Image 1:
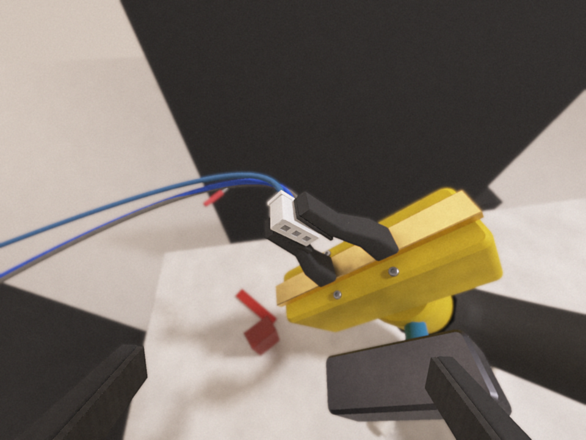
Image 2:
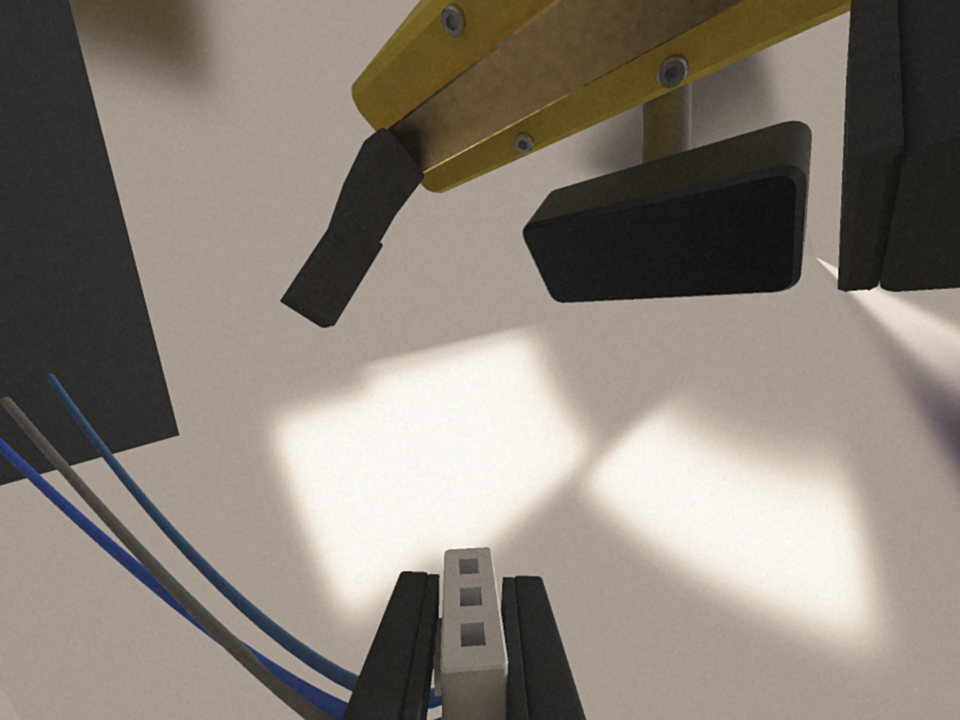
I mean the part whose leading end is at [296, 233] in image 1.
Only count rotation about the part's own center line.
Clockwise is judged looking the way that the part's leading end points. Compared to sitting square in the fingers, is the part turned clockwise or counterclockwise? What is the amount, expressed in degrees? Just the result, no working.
Clockwise, 5°
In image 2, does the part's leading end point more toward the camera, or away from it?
Toward
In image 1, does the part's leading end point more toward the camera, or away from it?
Toward
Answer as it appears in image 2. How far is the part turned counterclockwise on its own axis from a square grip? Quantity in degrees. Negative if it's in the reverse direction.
5
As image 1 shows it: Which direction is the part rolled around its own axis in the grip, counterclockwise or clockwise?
Counterclockwise
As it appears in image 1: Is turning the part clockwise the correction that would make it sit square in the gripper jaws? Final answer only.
Yes
